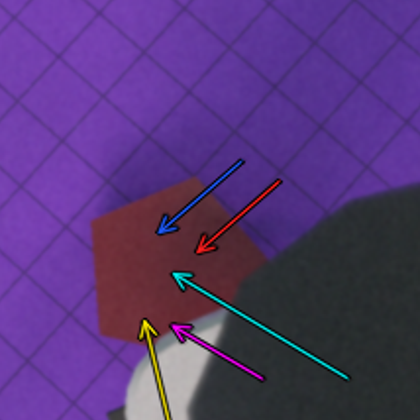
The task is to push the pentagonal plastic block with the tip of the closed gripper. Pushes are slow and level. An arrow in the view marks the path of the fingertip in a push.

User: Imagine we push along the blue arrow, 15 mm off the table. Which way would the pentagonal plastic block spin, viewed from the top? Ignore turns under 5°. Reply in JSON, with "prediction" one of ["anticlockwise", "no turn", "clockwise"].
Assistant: {"prediction": "anticlockwise"}
